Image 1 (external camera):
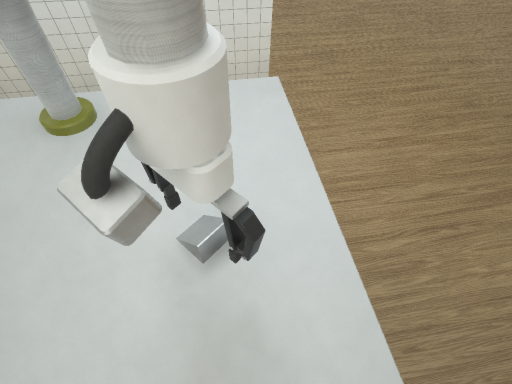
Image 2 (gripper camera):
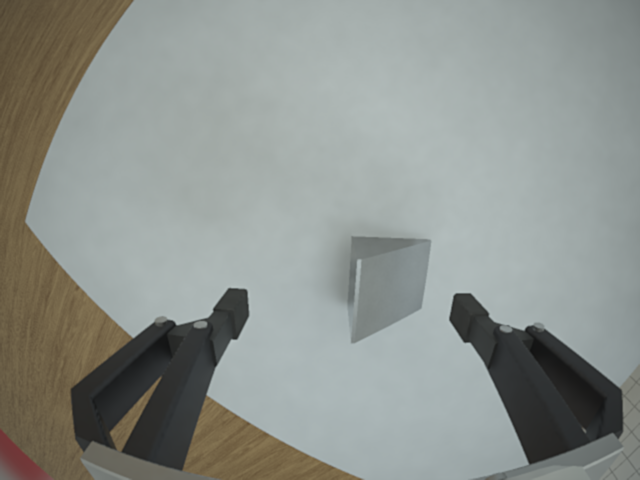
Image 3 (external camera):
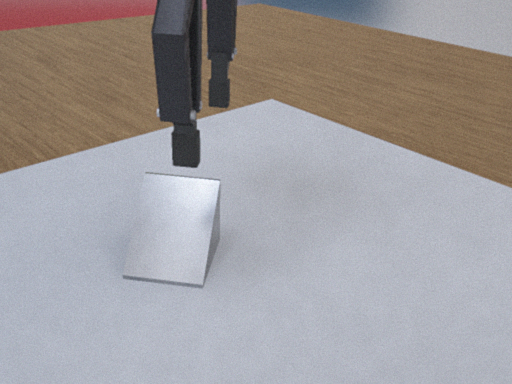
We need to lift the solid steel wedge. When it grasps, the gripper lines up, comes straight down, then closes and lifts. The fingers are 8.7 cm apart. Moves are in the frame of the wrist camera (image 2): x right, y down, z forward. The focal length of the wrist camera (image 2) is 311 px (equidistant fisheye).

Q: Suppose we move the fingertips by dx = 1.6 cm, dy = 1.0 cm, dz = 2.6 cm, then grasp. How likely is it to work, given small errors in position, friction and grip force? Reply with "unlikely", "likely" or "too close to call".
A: unlikely
